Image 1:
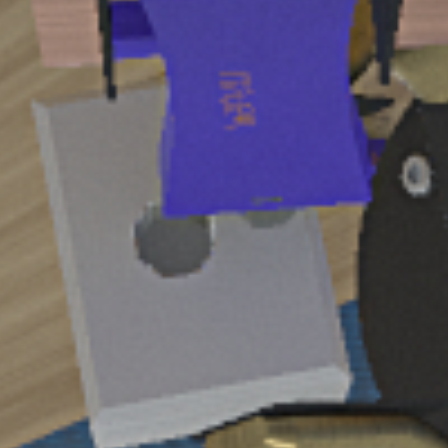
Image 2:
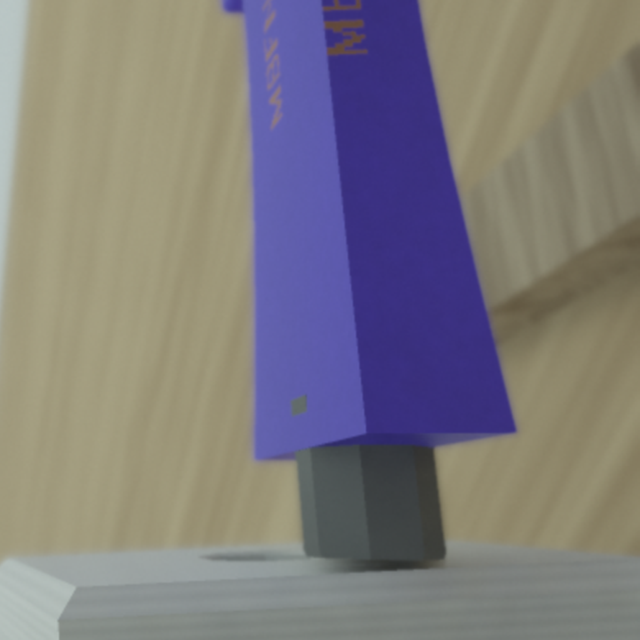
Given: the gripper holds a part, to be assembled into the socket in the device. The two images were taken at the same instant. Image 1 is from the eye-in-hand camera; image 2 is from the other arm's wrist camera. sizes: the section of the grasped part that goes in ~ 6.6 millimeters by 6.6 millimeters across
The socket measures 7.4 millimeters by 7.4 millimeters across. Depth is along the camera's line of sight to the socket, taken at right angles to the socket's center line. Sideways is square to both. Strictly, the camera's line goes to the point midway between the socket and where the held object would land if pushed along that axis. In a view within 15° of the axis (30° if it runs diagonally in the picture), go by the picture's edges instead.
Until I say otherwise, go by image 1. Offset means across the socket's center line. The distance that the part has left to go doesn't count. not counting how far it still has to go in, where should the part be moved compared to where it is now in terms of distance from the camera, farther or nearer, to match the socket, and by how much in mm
nearer, 4.1 mm

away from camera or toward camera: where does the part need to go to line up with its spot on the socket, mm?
toward camera, 4.1 mm

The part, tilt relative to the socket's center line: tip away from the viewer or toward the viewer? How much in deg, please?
toward, 3°

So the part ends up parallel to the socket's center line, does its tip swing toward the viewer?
no

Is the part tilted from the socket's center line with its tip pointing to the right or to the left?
right

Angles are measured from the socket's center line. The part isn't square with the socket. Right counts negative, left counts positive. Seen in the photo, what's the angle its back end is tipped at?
3°

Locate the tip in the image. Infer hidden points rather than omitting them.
(266, 196)

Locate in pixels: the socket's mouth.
(174, 236)

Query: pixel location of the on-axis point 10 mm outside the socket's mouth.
(172, 209)

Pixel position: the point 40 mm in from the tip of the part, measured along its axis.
(254, 36)

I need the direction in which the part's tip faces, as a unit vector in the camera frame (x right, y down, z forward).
[0.12, 0.29, 0.95]

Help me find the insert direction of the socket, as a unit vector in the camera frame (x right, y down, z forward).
[0.07, 0.24, 0.97]

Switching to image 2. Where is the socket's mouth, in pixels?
(264, 555)

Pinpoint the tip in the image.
(373, 558)

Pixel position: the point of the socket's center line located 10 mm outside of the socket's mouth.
(246, 402)

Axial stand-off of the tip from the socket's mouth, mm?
0.4 mm

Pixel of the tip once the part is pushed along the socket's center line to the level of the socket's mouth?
(374, 565)

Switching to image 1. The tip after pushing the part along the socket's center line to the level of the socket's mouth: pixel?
(266, 197)

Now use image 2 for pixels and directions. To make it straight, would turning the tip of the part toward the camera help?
No
